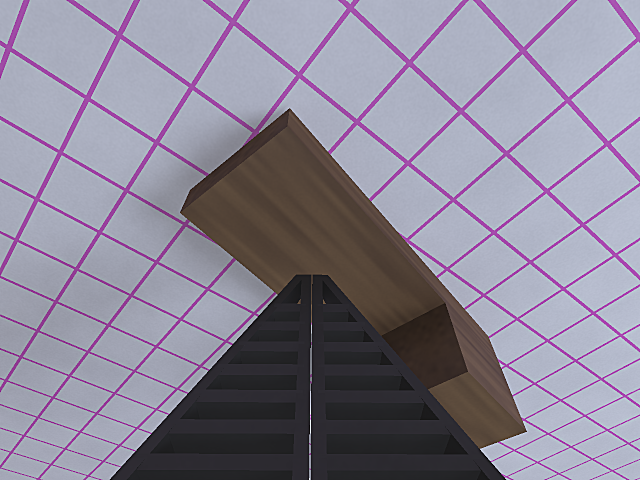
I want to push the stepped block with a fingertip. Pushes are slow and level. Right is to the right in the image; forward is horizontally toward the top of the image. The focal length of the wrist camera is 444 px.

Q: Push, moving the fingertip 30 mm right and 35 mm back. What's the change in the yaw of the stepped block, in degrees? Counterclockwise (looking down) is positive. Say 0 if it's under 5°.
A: 0

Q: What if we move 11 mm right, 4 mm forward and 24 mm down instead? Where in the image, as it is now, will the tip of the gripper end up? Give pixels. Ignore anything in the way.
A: (348, 218)

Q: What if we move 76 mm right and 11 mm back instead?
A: (588, 312)

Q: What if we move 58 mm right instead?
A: (533, 280)

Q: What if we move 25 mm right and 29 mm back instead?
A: (397, 355)

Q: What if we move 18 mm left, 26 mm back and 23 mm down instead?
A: (259, 295)

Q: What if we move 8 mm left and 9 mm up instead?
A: (277, 308)
